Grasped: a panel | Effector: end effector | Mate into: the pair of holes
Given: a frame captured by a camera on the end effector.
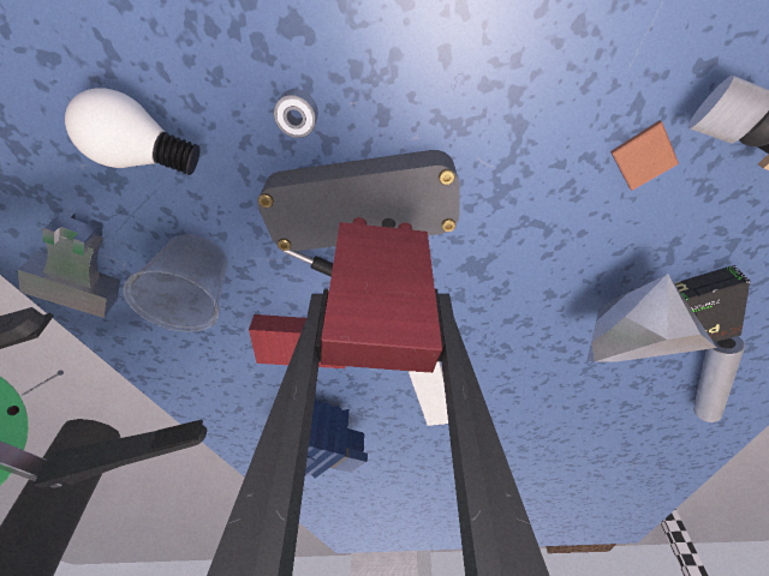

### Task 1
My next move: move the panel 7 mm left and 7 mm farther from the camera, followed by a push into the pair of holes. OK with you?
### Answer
No. Twist the panel 16° counterclockwise, as seen from its tail end. Then make that move, and guide it straight in.

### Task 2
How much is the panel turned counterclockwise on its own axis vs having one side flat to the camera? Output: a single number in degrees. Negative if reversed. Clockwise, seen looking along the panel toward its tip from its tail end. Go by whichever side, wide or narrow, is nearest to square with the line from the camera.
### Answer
-6

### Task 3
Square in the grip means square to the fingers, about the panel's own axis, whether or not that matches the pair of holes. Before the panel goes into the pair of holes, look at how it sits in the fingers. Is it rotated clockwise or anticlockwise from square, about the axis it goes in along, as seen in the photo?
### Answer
It's rotated clockwise from square.

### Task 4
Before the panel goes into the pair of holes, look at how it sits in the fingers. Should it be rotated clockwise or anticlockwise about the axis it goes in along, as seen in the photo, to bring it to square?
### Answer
It should be rotated anticlockwise.

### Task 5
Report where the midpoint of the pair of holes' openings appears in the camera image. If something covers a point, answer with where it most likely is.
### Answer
(367, 226)

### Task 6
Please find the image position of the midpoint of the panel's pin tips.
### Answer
(382, 225)

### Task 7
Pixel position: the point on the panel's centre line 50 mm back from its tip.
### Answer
(381, 304)

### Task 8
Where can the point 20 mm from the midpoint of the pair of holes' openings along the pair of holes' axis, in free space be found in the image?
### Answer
(365, 252)

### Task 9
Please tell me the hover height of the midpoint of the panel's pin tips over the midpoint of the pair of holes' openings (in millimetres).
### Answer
9 mm

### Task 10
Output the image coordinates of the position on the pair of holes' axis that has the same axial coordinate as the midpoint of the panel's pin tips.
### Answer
(366, 237)

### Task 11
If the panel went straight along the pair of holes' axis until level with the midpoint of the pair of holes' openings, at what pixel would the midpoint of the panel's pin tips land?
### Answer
(382, 214)
